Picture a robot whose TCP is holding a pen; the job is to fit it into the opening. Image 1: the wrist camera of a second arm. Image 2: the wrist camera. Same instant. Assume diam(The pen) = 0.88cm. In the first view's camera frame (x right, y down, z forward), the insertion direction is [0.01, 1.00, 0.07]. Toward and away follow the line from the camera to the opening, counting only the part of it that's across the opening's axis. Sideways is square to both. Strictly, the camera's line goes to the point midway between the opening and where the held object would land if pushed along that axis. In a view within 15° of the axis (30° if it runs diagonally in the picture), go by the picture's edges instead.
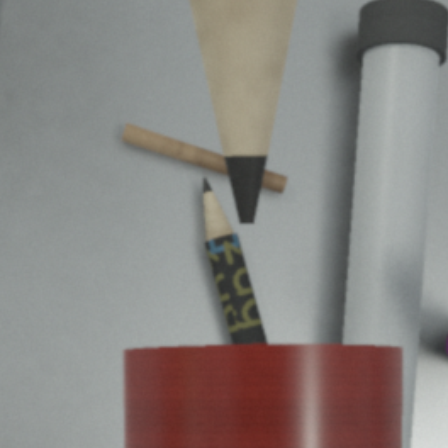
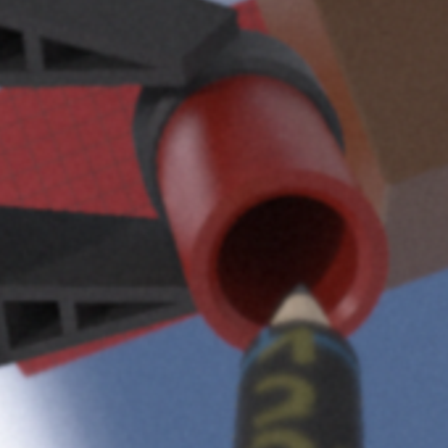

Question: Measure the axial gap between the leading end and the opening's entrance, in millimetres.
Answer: 8 mm

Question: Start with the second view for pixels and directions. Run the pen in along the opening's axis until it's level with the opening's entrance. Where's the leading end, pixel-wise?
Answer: (286, 257)

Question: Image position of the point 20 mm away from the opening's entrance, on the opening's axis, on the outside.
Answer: (331, 364)

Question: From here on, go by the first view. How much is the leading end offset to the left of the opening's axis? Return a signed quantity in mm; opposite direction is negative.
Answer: 1

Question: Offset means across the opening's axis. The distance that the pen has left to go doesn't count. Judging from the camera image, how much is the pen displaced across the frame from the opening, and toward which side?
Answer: 1 mm toward the left

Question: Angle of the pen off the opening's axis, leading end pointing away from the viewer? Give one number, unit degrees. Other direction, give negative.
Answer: 10

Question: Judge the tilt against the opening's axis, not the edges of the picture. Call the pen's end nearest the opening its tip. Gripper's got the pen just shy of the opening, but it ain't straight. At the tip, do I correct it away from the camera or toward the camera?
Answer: Toward

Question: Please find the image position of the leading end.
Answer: (246, 223)

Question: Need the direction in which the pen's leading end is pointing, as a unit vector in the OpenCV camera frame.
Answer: [0.02, 0.97, 0.24]

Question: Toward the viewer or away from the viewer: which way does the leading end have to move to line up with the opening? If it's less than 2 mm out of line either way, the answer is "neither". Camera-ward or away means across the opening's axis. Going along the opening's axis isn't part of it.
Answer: neither

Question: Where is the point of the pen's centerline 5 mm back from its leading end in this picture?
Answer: (245, 137)

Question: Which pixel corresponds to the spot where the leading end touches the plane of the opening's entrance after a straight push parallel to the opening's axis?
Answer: (247, 349)

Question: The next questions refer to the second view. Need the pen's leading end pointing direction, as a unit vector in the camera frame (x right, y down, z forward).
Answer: [0.06, -0.50, 0.86]

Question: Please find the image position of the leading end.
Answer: (301, 291)

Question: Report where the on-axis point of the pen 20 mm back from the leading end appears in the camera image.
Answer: (299, 400)

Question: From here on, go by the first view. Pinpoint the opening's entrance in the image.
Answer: (262, 349)

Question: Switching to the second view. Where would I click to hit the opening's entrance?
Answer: (289, 267)
